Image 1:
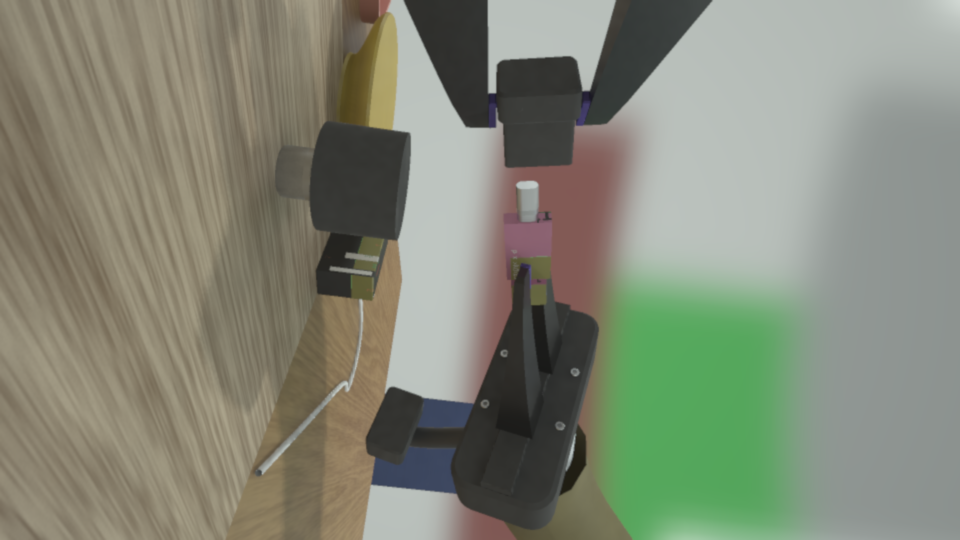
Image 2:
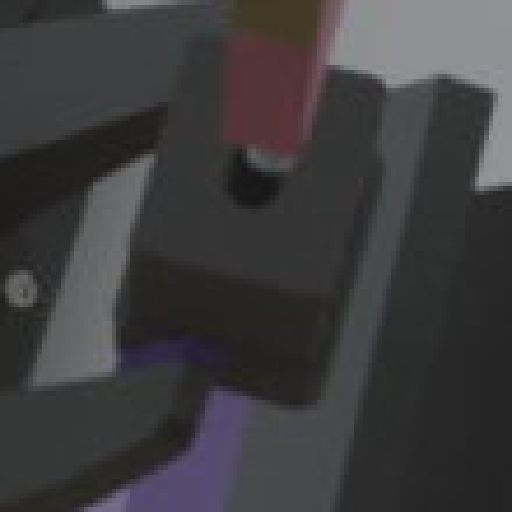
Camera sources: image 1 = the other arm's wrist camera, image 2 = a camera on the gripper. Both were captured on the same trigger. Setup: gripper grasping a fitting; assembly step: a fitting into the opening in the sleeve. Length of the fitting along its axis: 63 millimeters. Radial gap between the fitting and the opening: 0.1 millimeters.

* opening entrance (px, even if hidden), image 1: x=537, y=150
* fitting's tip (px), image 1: x=527, y=185
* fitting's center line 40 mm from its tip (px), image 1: x=528, y=259
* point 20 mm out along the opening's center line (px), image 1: x=536, y=195
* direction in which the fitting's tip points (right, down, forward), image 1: [-0.08, -0.67, -0.74]
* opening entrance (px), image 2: x=258, y=163
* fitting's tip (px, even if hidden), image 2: x=279, y=128
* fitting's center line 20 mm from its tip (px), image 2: x=294, y=19
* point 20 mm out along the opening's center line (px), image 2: x=270, y=67
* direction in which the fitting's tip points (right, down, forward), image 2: [0.02, 0.21, 0.98]
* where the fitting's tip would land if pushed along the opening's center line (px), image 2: x=269, y=204
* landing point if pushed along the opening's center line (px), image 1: x=526, y=147
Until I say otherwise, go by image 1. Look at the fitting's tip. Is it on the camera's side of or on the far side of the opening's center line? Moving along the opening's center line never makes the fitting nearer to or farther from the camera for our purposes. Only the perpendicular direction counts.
far side
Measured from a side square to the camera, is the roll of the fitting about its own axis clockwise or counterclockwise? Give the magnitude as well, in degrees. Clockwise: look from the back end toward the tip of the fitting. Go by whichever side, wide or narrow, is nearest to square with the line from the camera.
clockwise, 2°
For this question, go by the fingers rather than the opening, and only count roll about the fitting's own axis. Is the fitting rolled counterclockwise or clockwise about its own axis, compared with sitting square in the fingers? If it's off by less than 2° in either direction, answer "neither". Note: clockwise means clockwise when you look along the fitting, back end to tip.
clockwise
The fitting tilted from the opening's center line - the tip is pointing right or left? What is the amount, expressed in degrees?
0°
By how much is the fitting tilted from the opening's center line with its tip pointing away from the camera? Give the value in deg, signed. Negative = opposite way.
0
